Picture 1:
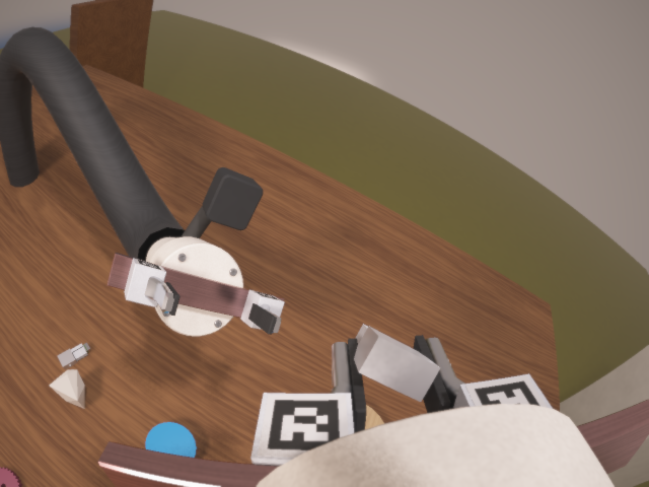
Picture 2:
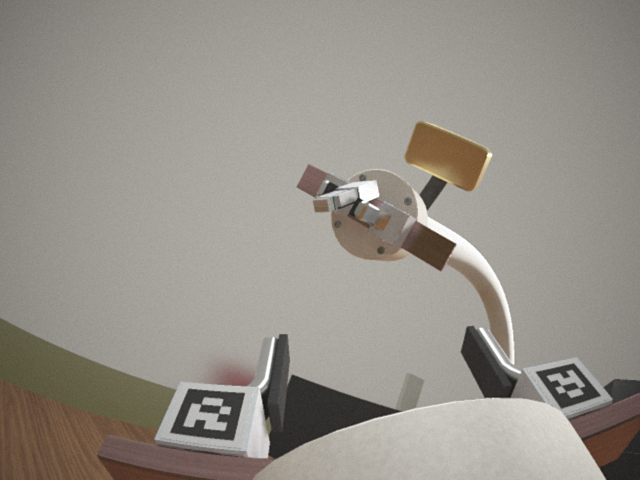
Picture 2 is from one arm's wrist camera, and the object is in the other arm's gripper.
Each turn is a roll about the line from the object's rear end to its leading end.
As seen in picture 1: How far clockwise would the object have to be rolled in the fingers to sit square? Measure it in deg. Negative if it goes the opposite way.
-30
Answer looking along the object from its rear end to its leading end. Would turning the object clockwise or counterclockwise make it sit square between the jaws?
Counterclockwise
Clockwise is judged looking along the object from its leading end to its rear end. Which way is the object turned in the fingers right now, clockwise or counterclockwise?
Counterclockwise
